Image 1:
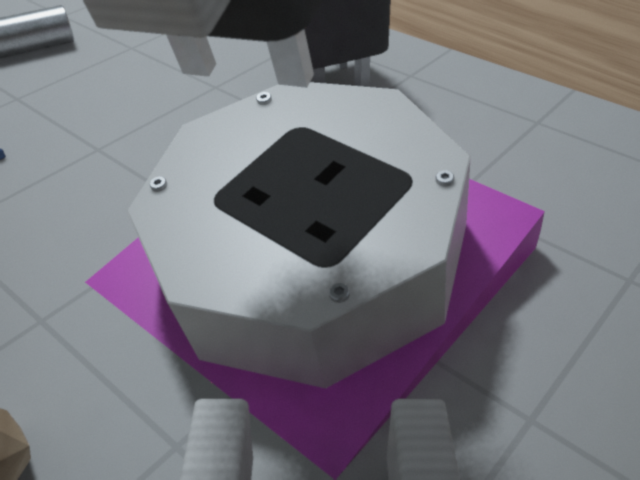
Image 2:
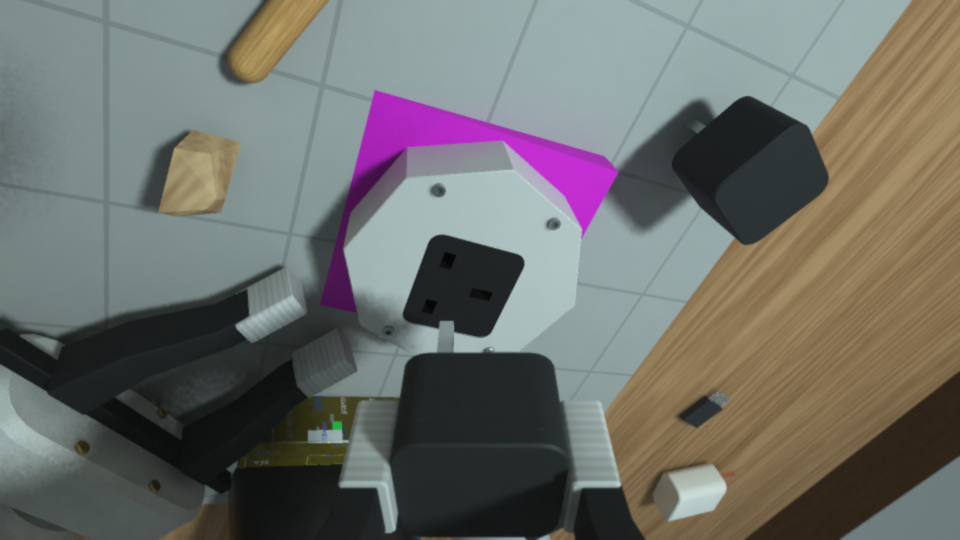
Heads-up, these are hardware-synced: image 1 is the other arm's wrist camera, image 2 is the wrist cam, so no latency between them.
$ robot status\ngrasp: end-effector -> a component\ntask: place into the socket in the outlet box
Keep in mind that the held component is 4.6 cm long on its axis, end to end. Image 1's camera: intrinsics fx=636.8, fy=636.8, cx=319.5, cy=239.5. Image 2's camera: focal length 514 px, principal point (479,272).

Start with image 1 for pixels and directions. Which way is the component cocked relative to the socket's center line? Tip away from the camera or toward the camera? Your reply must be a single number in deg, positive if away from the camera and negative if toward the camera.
5

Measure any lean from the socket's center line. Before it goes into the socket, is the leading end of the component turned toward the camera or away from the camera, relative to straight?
away

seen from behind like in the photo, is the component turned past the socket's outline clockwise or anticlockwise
anticlockwise

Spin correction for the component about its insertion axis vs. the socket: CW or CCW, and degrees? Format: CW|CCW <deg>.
CW 21

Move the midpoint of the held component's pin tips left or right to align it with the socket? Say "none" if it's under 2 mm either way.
Right

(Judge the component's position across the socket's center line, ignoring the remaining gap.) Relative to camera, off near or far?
Far

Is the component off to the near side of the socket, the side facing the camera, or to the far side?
far

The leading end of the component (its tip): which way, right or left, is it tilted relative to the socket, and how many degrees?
Right, 2°

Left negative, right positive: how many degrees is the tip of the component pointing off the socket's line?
2°
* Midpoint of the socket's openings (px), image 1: (311,190)
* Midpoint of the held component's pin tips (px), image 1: (263,45)
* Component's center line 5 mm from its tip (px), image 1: (258,26)
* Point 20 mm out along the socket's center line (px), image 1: (299,130)
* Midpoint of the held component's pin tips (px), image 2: (479,355)
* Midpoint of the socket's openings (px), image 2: (462,290)
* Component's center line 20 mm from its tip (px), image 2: (479,406)
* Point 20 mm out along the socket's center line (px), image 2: (466,324)
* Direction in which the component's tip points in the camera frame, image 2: [0.00, -0.58, 0.81]
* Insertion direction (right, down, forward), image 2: [-0.10, -0.57, 0.82]
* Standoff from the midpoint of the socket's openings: 41.0 mm
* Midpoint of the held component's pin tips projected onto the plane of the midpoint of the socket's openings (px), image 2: (468,277)
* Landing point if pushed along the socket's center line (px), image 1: (294,181)
